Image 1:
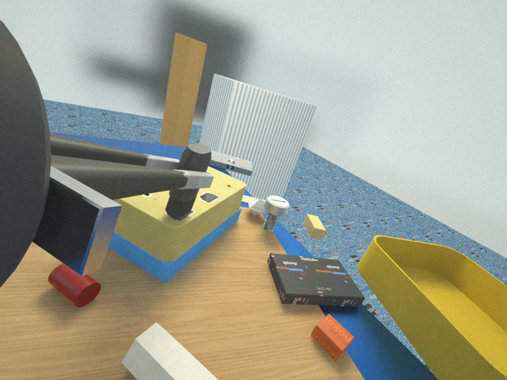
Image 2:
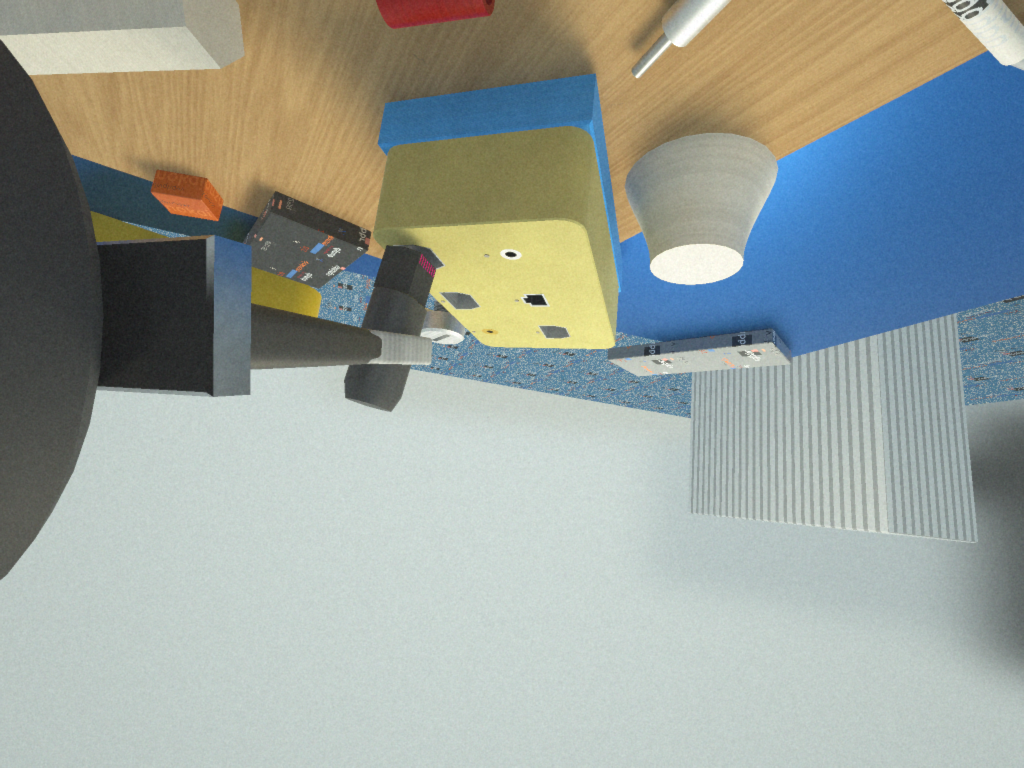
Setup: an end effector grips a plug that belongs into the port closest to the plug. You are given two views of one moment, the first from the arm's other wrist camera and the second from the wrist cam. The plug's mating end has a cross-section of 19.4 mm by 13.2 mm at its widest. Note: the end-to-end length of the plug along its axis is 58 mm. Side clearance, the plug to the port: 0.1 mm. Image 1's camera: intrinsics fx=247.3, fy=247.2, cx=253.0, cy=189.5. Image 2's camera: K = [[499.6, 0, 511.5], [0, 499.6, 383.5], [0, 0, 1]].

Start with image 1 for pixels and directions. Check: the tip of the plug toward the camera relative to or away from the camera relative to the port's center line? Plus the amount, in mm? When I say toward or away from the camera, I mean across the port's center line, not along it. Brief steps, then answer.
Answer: Image 1: tip at [177, 211], port at [180, 212]
Image 2: tip at [414, 259], port at [421, 257]
Let g be the gap along the axis, d the offset away from image 1's camera, and s the offset to the right in image 1
s ≈ -3.1 mm
In image 1 it looks 0.4 mm out along the axis: 0.85 g + 0.53 d = 0.4
In image 2 it looks -2.7 mm across the axis (right is positive): 0.89 d - 0.45 s = -2.7
Solving: g = 3.3 mm, d = -4.6 mm
So: Toward, 4.6 mm
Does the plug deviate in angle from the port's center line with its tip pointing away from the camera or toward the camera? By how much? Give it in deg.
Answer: Away, 5°
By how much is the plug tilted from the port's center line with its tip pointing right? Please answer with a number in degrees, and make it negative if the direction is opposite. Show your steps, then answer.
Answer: Tip at [177, 211]
50 mm back along its center line: [196, 158]
If it were straight, that would be at [188, 153]
The difference has a component of 8.7 px right
At about 1.43 px/mm, that's 8.7 / 1.43 = 6.1 mm
Its rear end leans asin(6.1 / 50) = 7° that way, so its tip points left
So: -7
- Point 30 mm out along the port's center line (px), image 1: [187, 180]
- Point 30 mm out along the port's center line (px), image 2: [410, 329]
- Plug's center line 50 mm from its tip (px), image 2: [375, 383]
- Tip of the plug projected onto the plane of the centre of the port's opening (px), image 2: [415, 250]
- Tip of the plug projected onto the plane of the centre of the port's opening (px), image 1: [176, 214]
